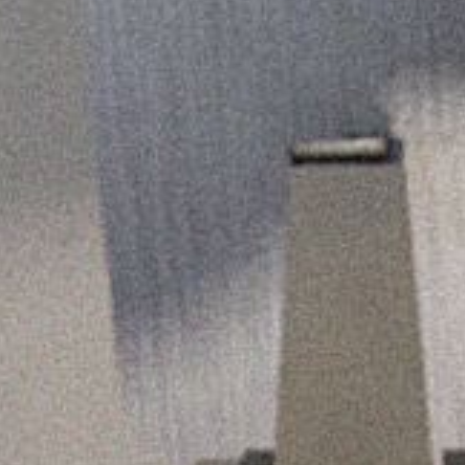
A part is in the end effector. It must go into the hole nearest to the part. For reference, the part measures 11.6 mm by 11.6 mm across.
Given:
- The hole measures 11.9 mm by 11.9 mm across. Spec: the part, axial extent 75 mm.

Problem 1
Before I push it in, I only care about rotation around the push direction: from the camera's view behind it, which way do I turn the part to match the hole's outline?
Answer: Counterclockwise
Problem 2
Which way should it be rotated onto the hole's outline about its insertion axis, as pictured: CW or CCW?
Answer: CCW
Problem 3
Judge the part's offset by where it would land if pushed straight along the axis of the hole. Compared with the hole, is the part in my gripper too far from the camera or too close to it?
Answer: It's too close to the camera.
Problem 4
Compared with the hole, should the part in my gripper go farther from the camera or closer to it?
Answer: It should go farther from the camera.
